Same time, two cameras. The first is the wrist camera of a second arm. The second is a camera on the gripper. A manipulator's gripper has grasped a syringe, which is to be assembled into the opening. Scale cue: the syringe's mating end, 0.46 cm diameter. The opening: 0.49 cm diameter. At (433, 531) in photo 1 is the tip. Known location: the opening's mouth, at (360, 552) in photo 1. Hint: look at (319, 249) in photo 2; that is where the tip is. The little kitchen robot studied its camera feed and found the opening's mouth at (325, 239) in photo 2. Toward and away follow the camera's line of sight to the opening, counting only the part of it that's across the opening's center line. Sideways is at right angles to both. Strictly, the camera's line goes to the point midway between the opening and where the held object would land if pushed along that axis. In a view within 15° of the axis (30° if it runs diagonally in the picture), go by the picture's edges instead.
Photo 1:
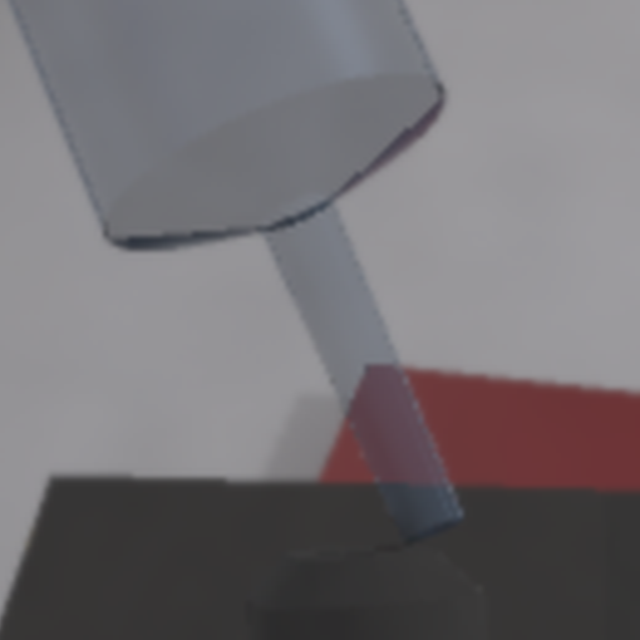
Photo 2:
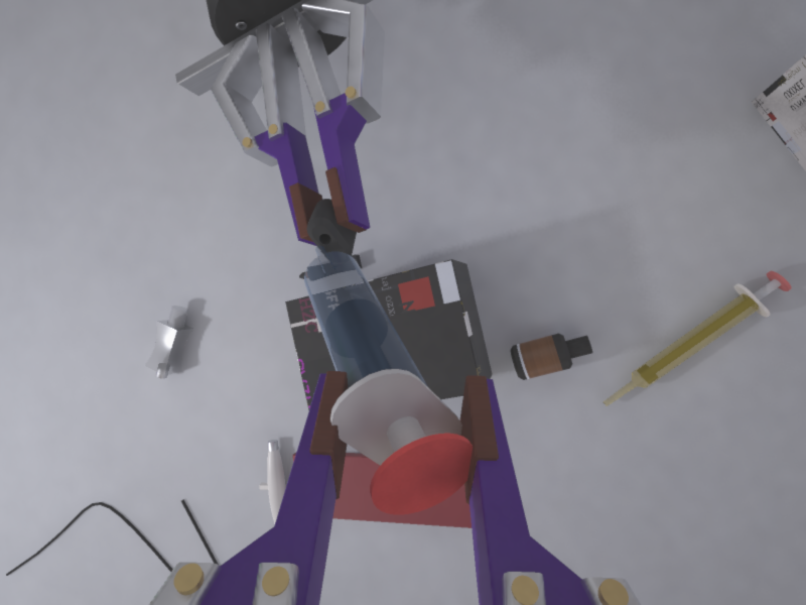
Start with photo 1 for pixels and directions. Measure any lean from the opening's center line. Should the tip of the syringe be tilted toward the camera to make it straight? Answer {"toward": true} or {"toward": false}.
{"toward": false}
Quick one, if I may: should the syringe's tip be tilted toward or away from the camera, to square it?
Away
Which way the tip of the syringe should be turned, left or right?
It should be turned to the left.
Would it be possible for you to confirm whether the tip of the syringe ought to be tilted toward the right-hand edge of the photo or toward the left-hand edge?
It ought to be tilted toward the left-hand edge.
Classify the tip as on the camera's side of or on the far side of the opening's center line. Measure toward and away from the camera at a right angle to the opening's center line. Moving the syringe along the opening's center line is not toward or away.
Far side
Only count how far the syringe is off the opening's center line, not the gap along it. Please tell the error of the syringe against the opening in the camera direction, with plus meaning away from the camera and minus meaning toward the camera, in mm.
+3 mm
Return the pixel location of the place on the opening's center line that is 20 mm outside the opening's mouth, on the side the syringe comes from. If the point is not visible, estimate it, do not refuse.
(335, 190)
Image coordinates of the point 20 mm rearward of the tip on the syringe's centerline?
(297, 215)
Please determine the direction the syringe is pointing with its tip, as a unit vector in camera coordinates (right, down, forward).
[0.39, 0.90, -0.21]
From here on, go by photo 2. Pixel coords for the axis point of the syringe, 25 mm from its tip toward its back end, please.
(333, 279)
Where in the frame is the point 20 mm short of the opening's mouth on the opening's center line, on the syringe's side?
(317, 263)
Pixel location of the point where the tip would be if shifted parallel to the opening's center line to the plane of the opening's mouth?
(320, 248)
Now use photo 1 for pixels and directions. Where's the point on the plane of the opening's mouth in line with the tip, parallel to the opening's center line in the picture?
(434, 545)
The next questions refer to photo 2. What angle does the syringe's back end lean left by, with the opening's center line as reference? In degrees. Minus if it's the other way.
-20
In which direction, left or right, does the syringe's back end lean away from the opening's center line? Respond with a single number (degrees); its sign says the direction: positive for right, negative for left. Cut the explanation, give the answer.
20
